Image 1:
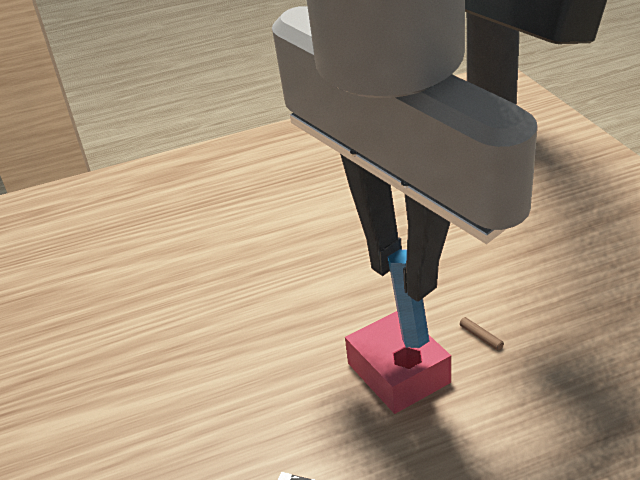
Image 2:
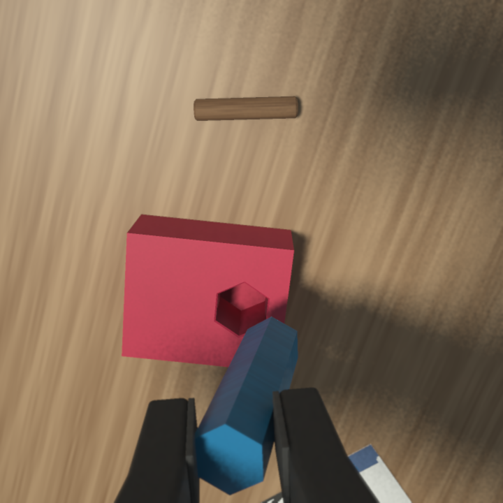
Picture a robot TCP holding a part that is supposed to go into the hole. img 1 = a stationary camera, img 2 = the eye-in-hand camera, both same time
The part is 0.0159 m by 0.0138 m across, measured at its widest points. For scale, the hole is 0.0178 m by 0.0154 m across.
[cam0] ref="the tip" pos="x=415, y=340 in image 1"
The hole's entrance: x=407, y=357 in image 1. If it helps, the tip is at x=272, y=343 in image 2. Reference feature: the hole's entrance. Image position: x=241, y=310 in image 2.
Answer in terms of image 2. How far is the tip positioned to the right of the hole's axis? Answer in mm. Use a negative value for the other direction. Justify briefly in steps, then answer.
Tip at x=272, y=343, hole at x=241, y=310
Gap along the axis ≈ 20.6 mm
Pushed straight in, it lands at x=271, y=313
Its miss has a component of 30.1 px to the right
Scale that way ≈ 3.26 px/mm
Offset = 30.1 / 3.26 = 9.2 mm
Answer: 9.2

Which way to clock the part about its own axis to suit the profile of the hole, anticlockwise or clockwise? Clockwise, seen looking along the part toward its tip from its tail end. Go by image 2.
Clockwise

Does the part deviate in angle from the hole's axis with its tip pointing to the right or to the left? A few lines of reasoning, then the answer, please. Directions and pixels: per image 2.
Tip at x=272, y=343
50 mm back along its center line: x=231, y=449
If it were straight, that would be at x=276, y=457
The difference has a component of 44.7 px to the left
At about 5.06 px/mm, that's 44.7 / 5.06 = 8.8 mm
Its tail end leans asin(8.8 / 50) = 10° that way, so its tip points to the right
Answer: Right

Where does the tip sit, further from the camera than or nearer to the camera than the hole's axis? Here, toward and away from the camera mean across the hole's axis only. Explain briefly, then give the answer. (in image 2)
Image 2: tip at x=272, y=343, hole at x=241, y=310
Image 1: tip at x=415, y=340, hole at x=407, y=357
Let g be the gap along the axis, d the offset away from image 2's camera, and s the offset to the right in image 2
s ≈ 9.2 mm
In image 2 it looks 8.4 mm out along the axis: 0.4 g + 0.92 d - 0.06 s = 8.4
In image 1 it looks 9.0 mm out along the axis: 0.7 g - 0.44 d - 0.56 s = 9.0
Solving: g = 20.7 mm, d = 0.7 mm
Answer: Further

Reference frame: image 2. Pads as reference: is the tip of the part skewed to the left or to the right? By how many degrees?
Right, 15°
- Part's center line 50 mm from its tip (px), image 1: x=402, y=262
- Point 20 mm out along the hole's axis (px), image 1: x=406, y=331
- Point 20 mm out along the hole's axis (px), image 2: x=239, y=339
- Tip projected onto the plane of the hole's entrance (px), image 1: x=417, y=366
